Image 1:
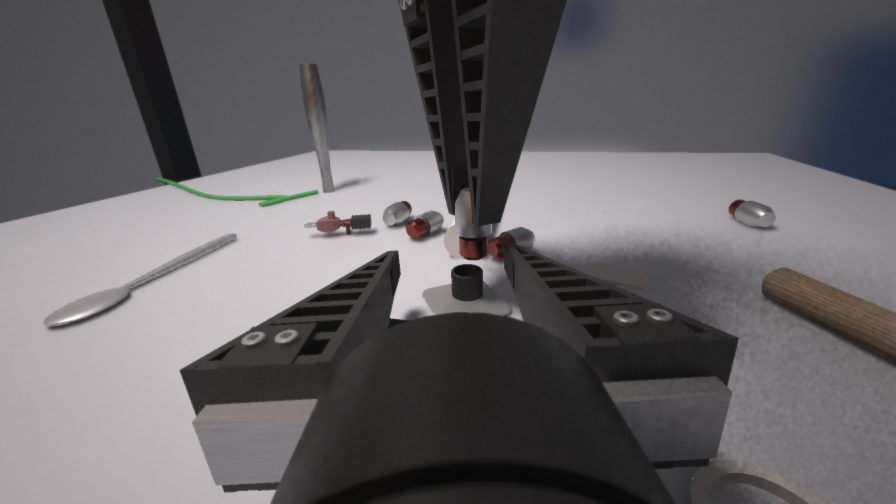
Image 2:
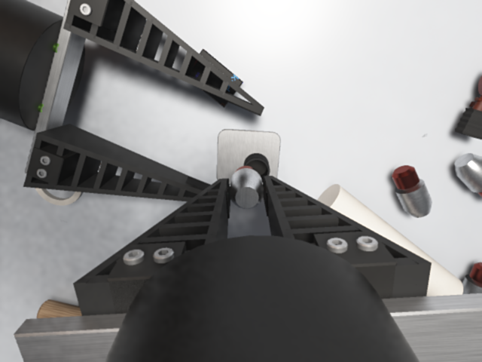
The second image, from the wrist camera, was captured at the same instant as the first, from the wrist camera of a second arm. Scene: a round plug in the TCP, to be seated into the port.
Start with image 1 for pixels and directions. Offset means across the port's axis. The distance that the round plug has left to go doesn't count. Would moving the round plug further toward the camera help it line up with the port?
No
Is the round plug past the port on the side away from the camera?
No
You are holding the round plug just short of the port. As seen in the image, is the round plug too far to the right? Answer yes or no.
Yes
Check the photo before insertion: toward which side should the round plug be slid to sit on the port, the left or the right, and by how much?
The left, 3.6 mm
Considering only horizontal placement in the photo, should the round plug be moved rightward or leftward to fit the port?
It should be moved leftward.
